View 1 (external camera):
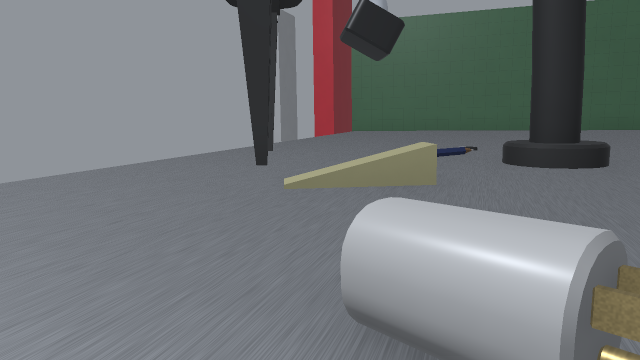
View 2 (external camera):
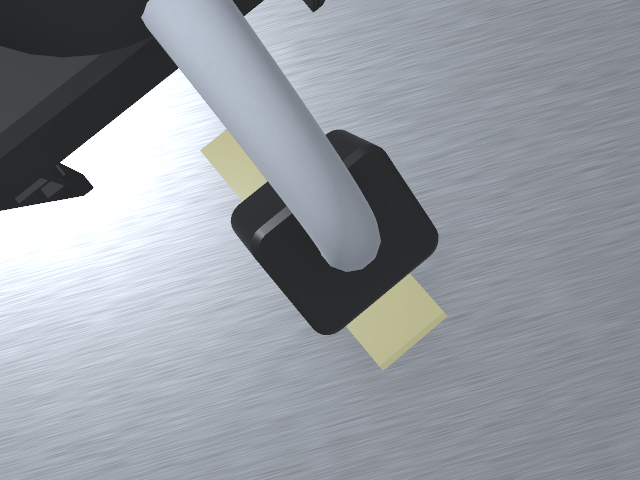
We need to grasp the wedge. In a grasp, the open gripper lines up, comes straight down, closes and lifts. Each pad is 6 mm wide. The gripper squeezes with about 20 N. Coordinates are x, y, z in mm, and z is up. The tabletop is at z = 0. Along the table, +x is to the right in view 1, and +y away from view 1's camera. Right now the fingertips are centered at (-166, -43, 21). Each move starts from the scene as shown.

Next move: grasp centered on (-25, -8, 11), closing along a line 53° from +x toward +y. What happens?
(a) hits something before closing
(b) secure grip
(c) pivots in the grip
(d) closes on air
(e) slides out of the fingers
a

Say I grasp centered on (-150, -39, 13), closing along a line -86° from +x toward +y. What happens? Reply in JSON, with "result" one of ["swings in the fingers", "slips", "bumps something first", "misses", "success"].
{"result": "misses"}

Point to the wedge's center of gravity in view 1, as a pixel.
(377, 169)

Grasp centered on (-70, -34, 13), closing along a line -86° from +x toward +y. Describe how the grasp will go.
It's held firmly, and lifts cleanly.

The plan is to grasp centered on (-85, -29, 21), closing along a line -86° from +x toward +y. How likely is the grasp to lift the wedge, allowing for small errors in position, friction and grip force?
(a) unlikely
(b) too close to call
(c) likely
b

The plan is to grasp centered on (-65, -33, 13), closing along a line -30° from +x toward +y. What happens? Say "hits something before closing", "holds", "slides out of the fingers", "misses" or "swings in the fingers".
slides out of the fingers

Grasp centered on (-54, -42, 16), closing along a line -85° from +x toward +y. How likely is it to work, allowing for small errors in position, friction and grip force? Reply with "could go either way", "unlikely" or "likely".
likely

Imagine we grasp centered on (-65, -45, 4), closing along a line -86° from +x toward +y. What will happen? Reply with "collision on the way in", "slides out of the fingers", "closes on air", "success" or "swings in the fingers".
success

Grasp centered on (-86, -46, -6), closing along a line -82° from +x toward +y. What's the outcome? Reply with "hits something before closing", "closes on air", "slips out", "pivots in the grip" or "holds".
hits something before closing
